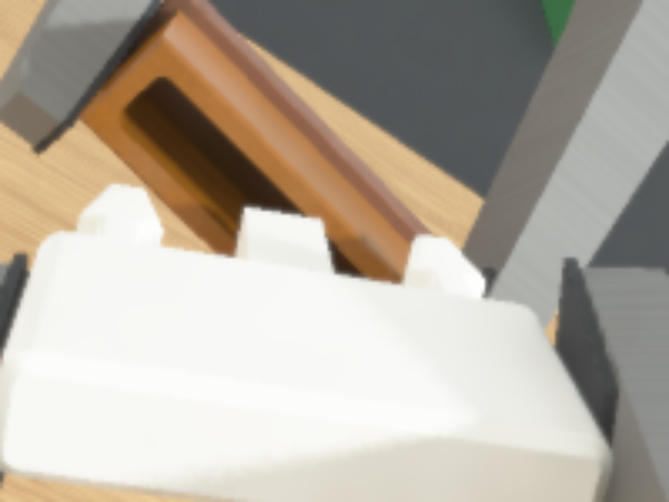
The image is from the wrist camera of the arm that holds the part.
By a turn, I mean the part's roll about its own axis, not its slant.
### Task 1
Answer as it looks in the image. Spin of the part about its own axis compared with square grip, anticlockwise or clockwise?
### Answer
Clockwise
